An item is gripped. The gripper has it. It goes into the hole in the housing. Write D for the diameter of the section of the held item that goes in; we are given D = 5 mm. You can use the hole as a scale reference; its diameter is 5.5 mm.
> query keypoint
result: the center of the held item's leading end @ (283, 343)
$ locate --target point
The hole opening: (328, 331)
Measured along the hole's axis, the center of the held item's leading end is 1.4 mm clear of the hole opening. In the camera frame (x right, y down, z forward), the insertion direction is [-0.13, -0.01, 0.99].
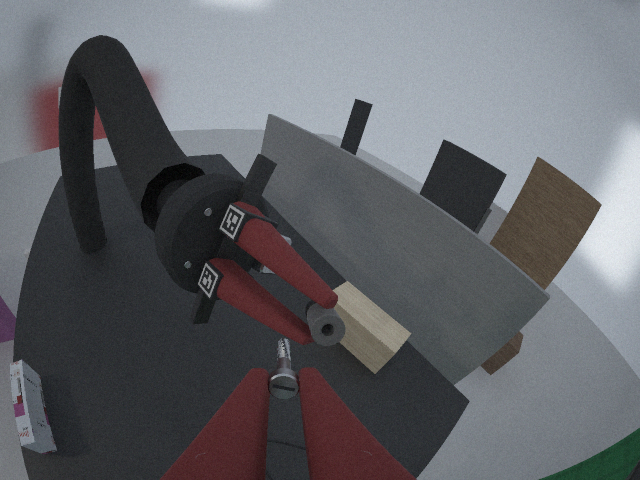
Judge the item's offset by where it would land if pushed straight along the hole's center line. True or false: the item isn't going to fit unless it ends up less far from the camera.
True

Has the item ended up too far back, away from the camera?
Yes

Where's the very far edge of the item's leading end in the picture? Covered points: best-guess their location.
(285, 348)

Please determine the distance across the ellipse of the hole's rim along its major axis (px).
13 px

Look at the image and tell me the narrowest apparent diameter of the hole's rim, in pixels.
12 px

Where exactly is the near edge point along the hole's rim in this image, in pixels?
(327, 325)

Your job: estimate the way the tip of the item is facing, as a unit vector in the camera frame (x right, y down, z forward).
[-0.13, -0.01, 0.99]

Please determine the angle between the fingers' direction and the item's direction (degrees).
0 degrees

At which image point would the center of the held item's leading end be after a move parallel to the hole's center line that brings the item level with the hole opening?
(283, 342)
